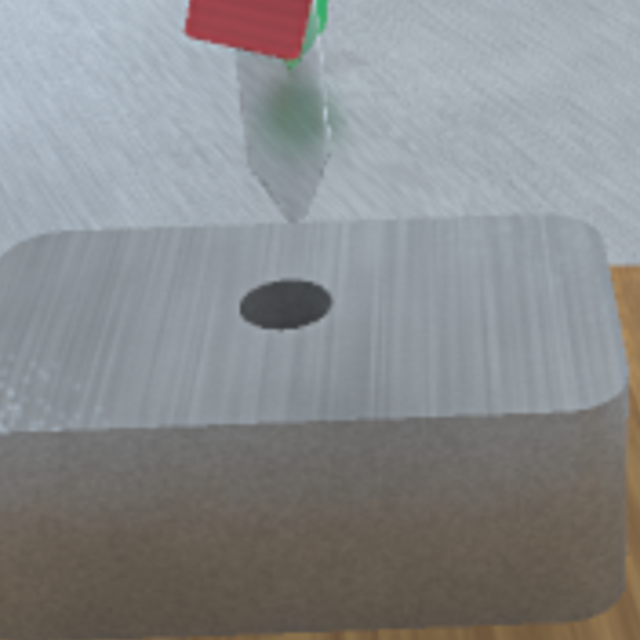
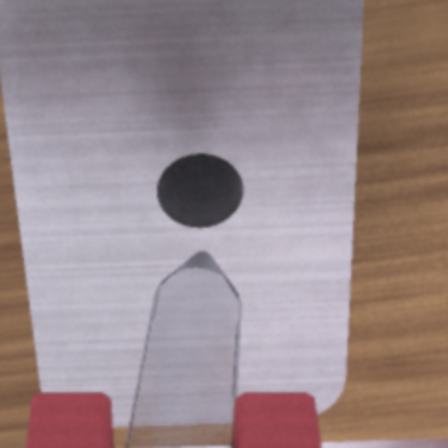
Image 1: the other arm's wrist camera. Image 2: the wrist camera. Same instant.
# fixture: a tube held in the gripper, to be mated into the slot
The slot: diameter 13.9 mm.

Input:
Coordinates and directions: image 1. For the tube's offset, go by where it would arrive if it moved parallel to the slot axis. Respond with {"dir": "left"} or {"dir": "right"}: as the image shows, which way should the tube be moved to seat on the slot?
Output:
{"dir": "left"}

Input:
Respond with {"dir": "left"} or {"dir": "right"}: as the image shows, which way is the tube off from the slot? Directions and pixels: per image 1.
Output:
{"dir": "right"}

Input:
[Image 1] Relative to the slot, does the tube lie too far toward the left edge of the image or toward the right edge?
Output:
It lies too far toward the right edge.

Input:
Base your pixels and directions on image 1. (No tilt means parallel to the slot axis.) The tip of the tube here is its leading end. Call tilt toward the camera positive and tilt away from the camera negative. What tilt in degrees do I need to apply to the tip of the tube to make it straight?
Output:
+6°

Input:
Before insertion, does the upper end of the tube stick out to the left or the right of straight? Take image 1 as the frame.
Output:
left

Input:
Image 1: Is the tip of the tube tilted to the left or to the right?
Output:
The tip is tilted to the right.
